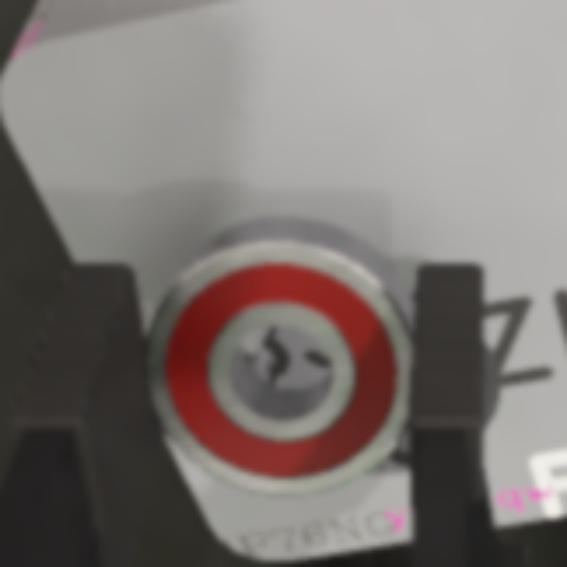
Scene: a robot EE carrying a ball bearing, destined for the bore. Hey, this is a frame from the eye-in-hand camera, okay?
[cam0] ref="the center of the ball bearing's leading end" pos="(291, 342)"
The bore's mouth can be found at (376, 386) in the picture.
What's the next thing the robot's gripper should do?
Tilt the ball bearing's back end 3 deg right and 19 deg to the far side, pivoting on its leading end. Shift the ball bearing 8 mm right and 9 mm to the far side. Then slide it straight in.
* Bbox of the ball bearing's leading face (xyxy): [161, 218, 421, 460]
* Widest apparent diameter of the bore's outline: 249 px
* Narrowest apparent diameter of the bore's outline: 184 px
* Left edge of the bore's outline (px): (251, 372)
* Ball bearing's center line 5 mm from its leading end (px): (284, 365)
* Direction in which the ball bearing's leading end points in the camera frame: [0.00, -0.33, 0.94]
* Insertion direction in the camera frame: [0.00, -0.63, 0.78]
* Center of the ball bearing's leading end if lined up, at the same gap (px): (372, 434)
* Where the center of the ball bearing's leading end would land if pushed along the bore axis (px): (299, 295)
